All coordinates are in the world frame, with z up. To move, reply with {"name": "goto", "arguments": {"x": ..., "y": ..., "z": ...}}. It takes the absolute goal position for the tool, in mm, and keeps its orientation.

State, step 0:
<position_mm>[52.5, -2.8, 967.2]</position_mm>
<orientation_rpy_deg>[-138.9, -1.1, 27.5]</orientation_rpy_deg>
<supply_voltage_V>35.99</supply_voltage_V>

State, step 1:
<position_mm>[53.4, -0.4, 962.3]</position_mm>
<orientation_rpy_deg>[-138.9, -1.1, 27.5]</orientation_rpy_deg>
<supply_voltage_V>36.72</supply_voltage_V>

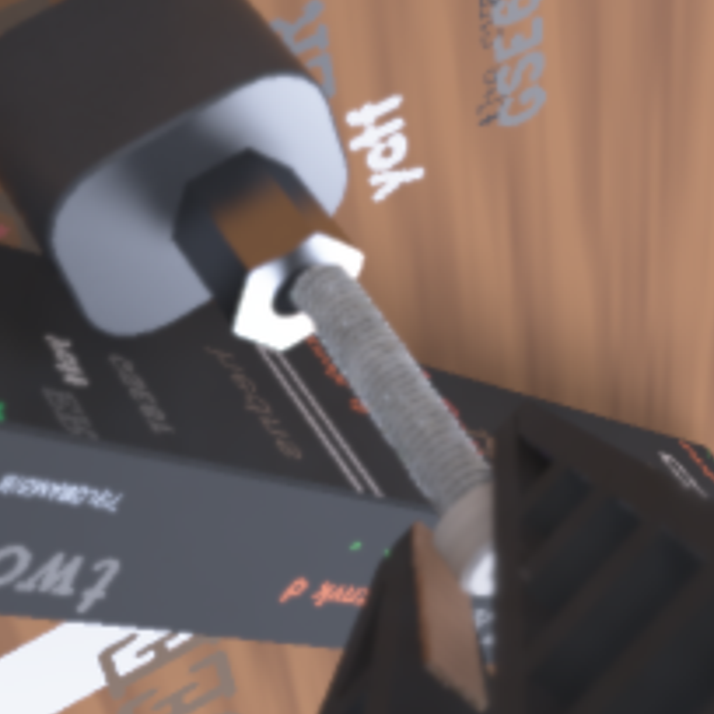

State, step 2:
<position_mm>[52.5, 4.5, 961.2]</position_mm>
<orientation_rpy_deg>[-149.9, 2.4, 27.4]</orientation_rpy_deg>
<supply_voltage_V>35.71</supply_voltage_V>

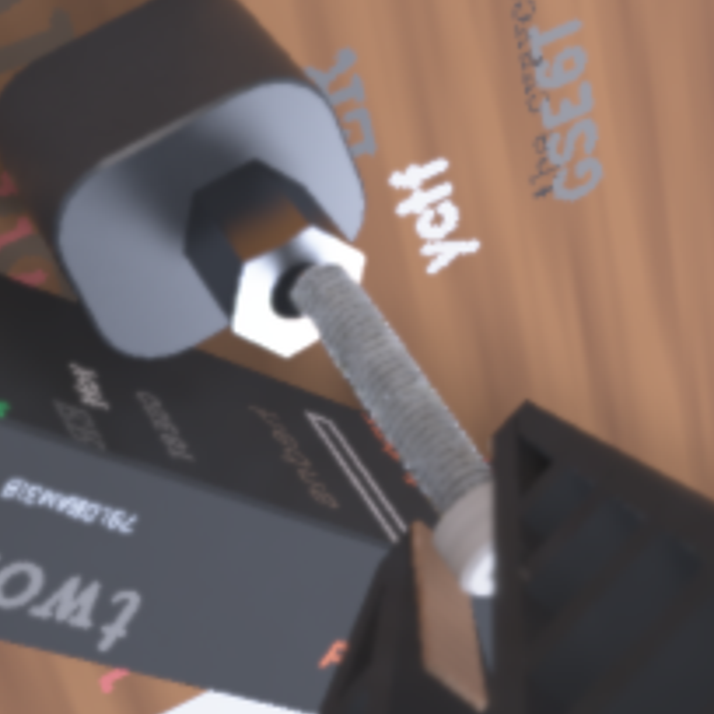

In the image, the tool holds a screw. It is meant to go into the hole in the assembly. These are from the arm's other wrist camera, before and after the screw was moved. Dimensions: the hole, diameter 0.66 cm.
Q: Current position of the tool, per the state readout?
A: [52.5, 4.5, 961.2]
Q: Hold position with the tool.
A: {"name": "goto", "arguments": {"x": 52.5, "y": 4.5, "z": 961.2}}
